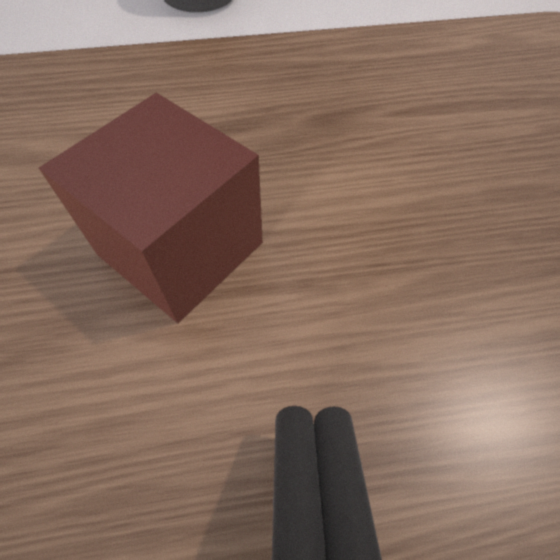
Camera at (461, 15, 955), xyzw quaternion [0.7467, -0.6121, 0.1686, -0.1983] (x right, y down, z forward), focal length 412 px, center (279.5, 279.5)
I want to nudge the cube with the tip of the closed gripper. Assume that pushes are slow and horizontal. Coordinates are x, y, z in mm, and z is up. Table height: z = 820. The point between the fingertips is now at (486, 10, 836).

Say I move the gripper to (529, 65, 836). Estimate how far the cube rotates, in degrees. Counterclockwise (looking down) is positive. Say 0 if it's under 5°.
-20

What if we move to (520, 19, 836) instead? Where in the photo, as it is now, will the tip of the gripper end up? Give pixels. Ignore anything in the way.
(301, 311)

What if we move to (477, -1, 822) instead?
(339, 470)

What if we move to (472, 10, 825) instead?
(303, 479)
